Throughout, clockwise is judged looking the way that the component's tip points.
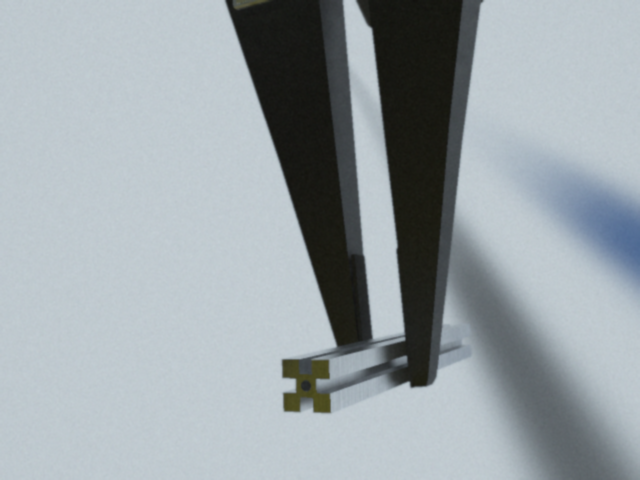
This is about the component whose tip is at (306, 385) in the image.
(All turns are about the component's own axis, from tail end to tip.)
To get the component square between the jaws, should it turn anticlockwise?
No
